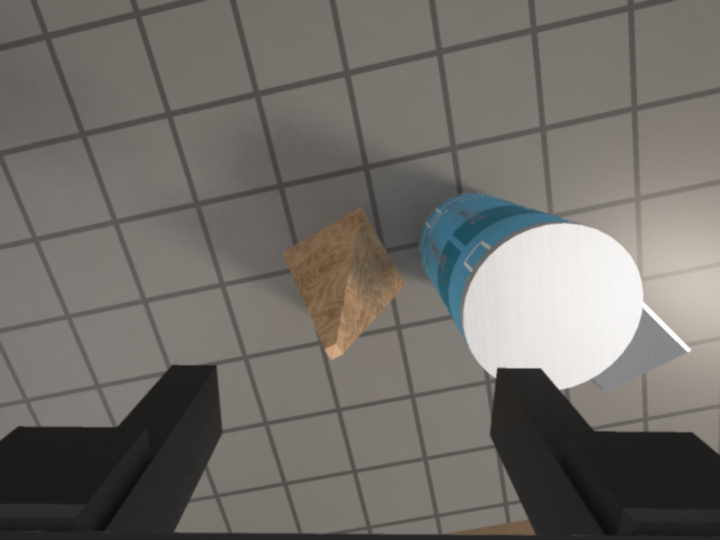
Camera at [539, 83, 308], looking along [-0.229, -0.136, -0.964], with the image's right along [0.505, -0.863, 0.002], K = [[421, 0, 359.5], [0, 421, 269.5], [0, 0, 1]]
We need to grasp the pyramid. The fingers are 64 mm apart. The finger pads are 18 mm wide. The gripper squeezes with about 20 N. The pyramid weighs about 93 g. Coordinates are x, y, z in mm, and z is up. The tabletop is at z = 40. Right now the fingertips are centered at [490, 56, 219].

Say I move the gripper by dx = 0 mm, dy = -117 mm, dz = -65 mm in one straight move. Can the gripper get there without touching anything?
Yes.

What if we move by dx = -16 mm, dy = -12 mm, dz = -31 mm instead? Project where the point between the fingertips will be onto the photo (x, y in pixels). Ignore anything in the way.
[365, 398]

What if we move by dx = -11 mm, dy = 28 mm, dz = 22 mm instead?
[195, 441]
